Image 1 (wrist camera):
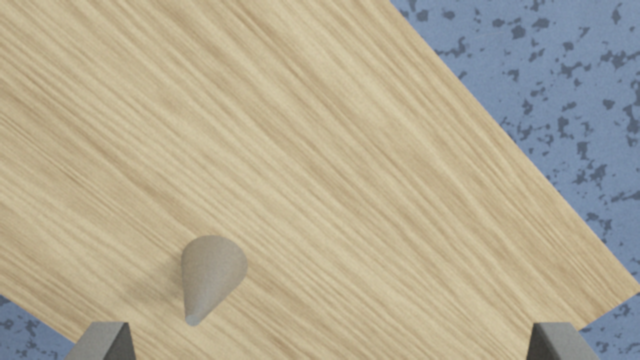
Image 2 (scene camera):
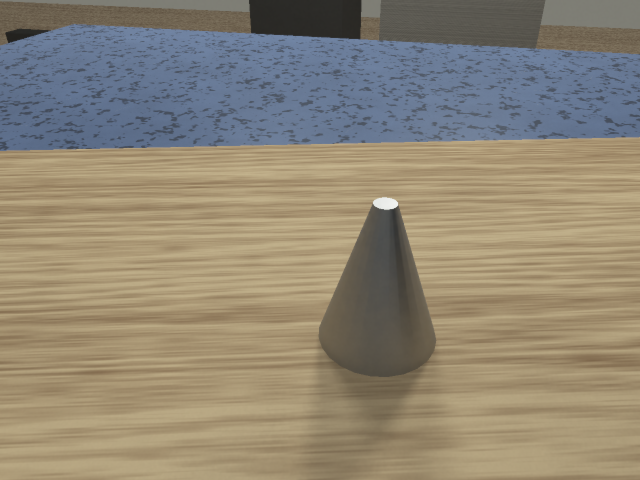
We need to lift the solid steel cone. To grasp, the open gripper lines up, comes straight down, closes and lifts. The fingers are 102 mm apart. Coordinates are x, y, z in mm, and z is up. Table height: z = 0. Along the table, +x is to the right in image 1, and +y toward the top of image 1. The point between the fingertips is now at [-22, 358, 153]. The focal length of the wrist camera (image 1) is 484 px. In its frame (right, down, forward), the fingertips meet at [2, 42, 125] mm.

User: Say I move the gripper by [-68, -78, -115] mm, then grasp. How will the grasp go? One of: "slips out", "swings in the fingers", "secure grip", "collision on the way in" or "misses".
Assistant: secure grip
